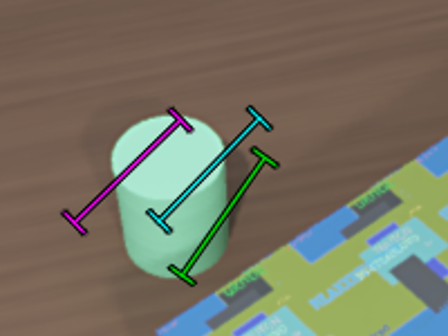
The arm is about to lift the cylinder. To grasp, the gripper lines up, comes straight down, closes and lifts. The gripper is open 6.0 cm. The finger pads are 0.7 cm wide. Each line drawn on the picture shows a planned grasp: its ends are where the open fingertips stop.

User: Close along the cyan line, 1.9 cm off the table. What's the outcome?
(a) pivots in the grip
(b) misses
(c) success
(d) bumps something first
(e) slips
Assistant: d
